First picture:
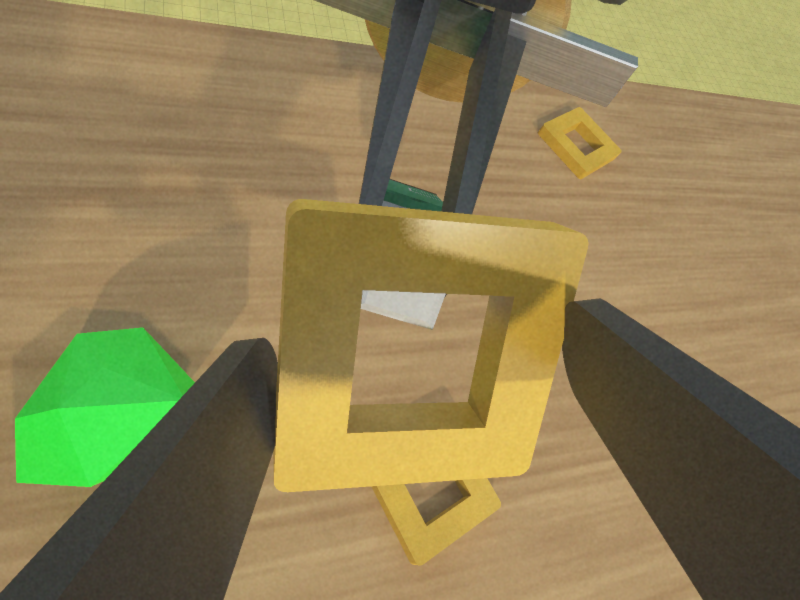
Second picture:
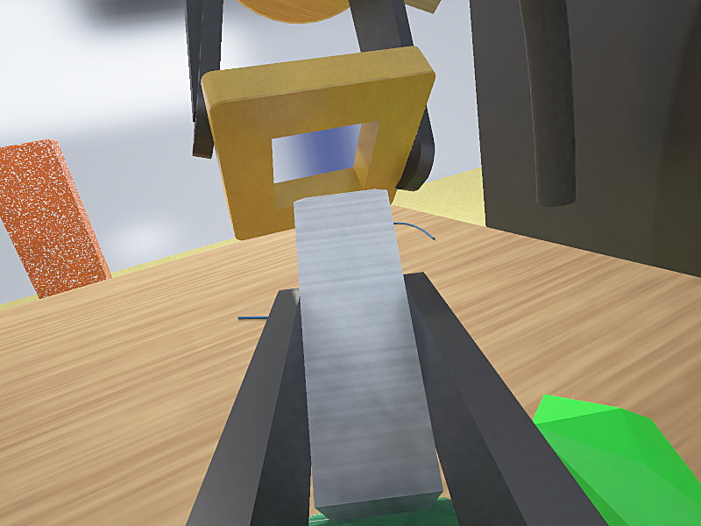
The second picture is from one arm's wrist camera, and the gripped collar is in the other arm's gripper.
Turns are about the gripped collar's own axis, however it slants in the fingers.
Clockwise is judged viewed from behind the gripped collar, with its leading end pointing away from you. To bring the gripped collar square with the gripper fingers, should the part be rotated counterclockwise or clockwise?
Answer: Counterclockwise
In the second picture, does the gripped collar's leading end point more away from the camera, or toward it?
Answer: Toward
